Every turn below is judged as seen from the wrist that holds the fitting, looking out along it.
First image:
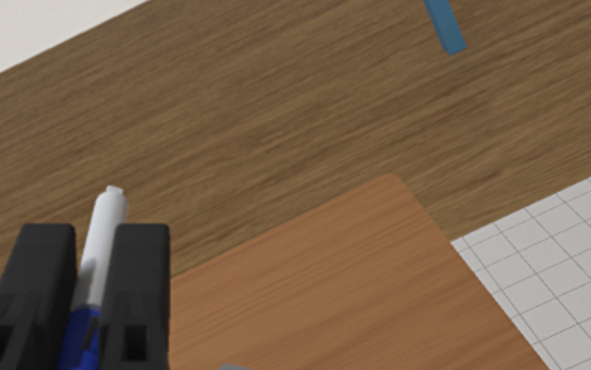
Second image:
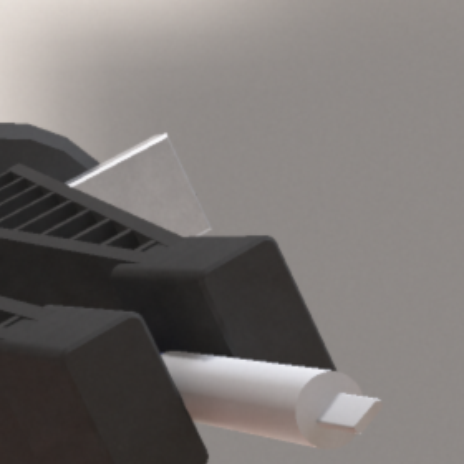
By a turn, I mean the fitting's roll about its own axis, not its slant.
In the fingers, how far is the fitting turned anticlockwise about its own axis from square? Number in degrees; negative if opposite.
-18

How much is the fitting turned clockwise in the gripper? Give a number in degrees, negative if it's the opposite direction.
18
